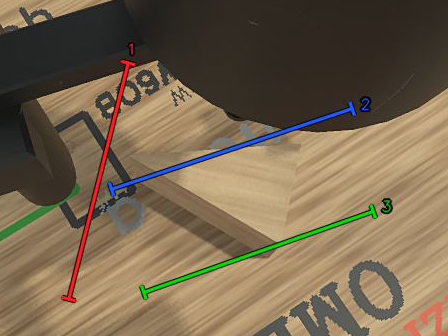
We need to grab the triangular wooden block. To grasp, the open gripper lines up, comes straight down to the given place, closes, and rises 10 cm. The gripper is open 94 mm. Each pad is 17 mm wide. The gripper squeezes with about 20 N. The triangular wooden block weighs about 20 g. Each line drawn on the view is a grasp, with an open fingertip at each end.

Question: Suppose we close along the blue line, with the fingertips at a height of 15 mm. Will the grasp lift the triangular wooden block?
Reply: Yes
